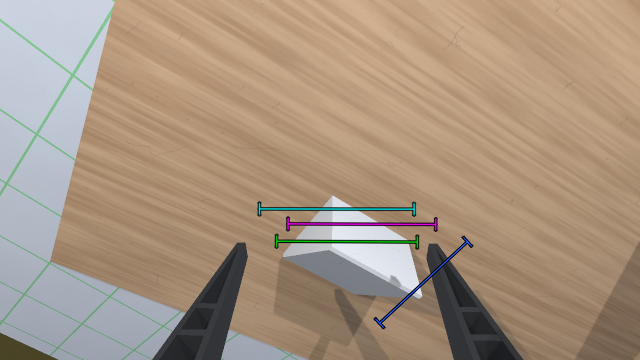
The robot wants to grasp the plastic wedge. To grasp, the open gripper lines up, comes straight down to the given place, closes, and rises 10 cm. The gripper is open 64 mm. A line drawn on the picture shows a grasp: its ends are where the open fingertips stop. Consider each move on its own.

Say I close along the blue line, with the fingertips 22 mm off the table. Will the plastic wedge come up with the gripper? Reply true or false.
false

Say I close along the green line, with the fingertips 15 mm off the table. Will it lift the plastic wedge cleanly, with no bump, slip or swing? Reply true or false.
false

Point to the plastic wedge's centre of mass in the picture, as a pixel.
(352, 256)
